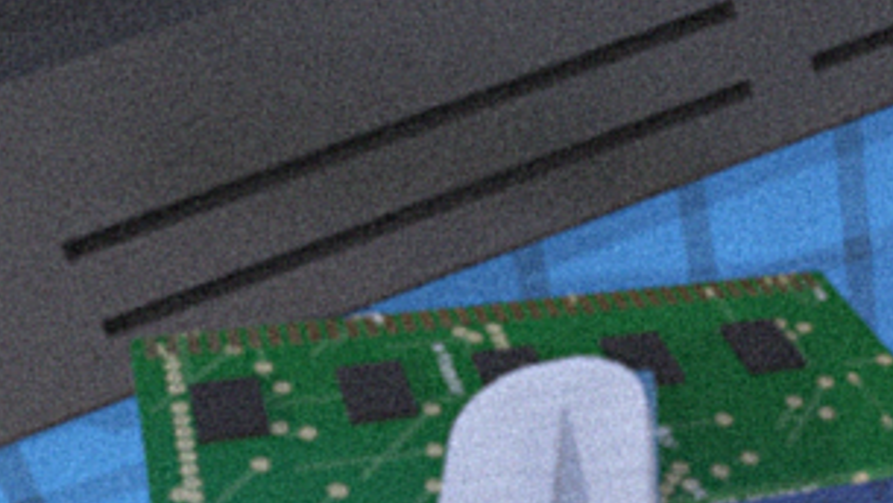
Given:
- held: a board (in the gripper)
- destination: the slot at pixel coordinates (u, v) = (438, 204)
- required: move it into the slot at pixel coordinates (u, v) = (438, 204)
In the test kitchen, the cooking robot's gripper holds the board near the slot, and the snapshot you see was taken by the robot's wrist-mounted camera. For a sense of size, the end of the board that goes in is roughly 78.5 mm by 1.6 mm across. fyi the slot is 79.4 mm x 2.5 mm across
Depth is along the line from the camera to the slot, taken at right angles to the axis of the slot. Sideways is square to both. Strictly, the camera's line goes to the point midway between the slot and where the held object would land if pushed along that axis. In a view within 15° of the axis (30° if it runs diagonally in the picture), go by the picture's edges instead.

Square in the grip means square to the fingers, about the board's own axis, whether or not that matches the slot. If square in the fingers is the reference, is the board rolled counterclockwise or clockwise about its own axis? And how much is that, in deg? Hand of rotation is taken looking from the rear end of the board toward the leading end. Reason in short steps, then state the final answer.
Across its leading end, its midline runs from [147, 342] to [805, 275]
Square in the fingers, that would run from [174, 437] to [808, 184]
So it's rolled about 20° clockwise
=> Clockwise, 20°

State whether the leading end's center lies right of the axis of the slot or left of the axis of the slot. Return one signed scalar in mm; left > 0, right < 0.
-1.5

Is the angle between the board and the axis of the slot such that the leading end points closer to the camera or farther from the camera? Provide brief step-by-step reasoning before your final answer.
If it were straight, the board would be seen about 33° from end-on
It's seen about 38° from end-on
Its rear end leans 38 - 33 = 5° farther from the camera, so its leading end points closer to the camera
=> Closer

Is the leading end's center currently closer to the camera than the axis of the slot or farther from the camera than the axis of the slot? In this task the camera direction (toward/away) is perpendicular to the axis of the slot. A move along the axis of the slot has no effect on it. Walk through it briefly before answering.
Leading end at [503, 306], slot at [438, 204]
Gap along the axis ≈ 13.6 mm
Pushed straight in, it lands at [475, 250]
Its miss has a component of 57.5 px farther from the camera
Scale that way ≈ 7.47 px/mm
Offset = 57.5 / 7.47 = 7.7 mm
=> Farther

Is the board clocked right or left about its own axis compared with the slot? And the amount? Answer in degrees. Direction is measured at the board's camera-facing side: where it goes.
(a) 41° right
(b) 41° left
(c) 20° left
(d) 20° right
d

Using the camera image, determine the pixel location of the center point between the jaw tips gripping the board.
[574, 435]

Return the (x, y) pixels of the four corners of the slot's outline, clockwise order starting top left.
[107, 318], [743, 80], [747, 99], [116, 336]

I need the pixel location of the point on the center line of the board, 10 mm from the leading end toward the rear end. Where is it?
[530, 358]

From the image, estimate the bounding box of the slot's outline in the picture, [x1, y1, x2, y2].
[107, 80, 747, 336]

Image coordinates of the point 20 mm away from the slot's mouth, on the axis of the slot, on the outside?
[478, 286]

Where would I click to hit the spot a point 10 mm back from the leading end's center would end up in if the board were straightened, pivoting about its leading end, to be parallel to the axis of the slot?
[526, 352]

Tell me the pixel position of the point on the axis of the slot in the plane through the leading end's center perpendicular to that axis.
[464, 258]

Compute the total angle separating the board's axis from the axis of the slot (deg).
5°
